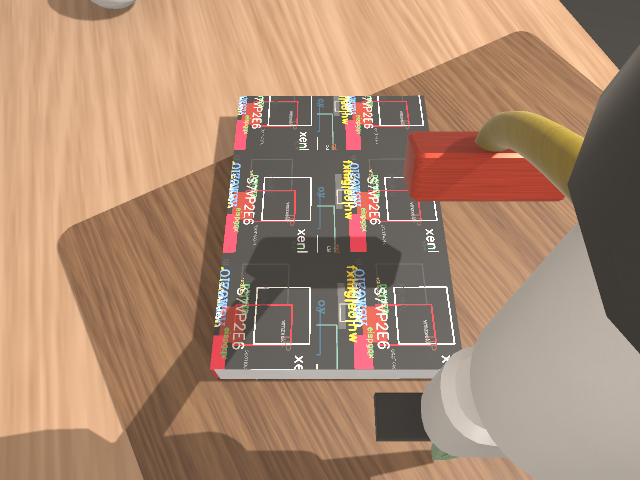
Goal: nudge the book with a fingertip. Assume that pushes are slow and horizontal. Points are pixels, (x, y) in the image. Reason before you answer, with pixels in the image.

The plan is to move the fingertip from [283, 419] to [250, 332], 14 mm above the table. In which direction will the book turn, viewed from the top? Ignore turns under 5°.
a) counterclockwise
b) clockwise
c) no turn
Center of mass: [333, 219]
Looking along the push, its line passes 78 mm left of the center of mass.
Pushing on the left turns it clockwise.
Answer: b
